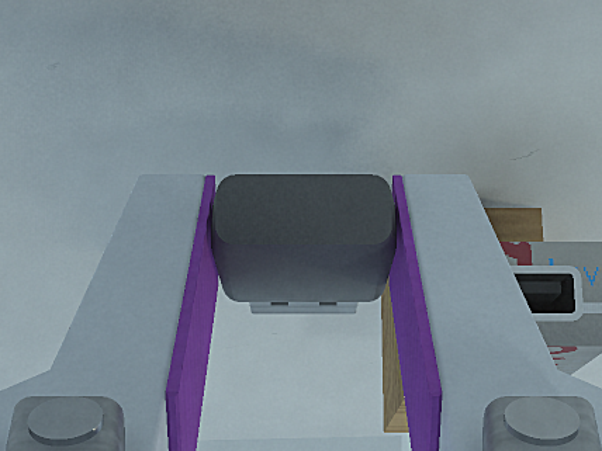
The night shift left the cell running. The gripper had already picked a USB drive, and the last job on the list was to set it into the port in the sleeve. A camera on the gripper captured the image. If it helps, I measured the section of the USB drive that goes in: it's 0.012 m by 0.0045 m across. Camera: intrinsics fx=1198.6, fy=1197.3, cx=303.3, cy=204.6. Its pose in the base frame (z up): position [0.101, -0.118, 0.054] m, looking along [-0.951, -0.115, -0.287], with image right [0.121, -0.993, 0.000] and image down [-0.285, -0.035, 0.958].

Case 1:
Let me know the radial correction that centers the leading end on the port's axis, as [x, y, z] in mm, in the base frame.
[3.2, -26.0, -1.6]
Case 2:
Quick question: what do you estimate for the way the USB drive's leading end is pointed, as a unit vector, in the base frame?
[-0.99, -0.12, 0.00]
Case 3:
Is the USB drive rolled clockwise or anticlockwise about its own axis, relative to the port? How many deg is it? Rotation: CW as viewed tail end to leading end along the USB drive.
0°
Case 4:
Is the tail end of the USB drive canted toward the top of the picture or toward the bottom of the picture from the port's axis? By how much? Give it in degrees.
0°
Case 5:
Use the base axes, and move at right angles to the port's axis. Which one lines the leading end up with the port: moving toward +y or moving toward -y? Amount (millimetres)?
26.0 mm -y
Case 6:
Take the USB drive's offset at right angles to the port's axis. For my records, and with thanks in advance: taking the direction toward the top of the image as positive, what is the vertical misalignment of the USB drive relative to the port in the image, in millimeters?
-1.6 mm
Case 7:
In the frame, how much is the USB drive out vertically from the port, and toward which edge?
1.6 mm, toward the bottom edge
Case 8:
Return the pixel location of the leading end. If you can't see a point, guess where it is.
(303, 295)
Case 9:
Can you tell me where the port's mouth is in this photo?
(522, 293)
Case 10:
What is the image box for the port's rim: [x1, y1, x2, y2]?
[470, 273, 575, 313]
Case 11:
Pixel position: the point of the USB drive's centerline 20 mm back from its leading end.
(303, 251)
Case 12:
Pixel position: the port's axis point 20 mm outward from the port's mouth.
(556, 251)
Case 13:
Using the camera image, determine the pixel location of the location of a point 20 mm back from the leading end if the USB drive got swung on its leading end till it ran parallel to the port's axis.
(303, 251)
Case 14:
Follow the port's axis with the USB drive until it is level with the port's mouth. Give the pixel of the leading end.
(303, 306)
